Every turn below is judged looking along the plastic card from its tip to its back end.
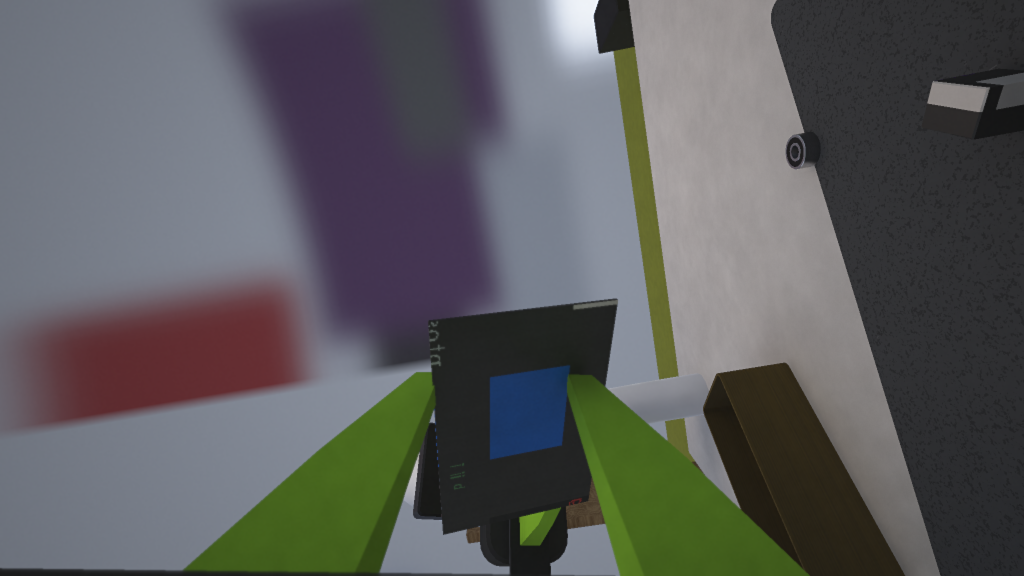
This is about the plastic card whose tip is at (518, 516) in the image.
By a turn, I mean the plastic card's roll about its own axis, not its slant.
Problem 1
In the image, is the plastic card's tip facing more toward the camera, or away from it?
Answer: away
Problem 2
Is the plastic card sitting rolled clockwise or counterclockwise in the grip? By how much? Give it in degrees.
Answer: clockwise, 15°
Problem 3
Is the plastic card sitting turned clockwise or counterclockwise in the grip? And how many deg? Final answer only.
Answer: clockwise, 15°
